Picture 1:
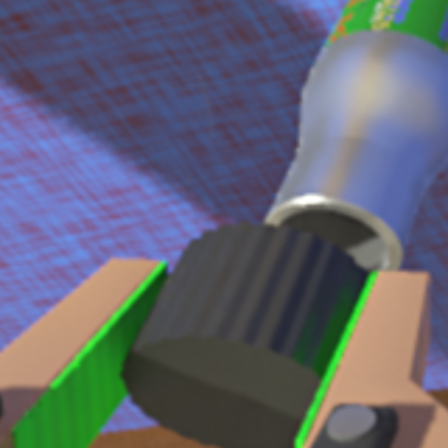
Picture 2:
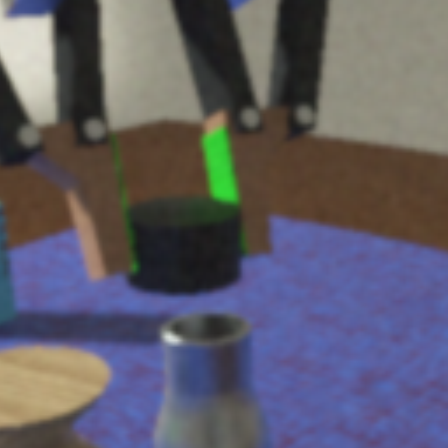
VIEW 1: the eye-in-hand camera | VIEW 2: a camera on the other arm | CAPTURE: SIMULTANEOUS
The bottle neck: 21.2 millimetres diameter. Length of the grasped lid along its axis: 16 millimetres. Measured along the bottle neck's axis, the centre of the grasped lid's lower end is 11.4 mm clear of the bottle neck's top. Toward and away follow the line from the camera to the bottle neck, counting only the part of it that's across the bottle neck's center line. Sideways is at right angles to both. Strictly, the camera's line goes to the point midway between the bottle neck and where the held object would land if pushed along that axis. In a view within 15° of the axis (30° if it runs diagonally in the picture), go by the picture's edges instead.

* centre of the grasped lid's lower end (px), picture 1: (280, 286)
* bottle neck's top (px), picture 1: (331, 247)
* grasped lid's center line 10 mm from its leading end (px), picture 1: (252, 353)
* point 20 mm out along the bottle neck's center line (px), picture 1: (283, 368)
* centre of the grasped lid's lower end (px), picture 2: (183, 276)
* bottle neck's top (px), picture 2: (206, 326)
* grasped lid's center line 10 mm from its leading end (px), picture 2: (182, 235)
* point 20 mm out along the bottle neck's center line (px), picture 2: (202, 244)
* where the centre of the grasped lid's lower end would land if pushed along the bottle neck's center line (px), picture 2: (186, 321)
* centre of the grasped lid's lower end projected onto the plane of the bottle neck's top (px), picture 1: (309, 221)

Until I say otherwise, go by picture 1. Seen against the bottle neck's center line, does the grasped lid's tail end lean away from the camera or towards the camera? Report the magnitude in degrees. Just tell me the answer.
1° away

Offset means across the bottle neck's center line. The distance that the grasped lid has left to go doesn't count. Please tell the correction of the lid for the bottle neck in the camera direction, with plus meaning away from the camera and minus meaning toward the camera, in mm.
+4.2 mm

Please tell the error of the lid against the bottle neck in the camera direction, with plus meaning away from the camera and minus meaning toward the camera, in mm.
-4.2 mm

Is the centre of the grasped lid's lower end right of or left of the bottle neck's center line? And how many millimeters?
4.5 mm left

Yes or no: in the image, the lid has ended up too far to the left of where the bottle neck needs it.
Yes

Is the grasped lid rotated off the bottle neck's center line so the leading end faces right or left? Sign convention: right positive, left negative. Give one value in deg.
-1
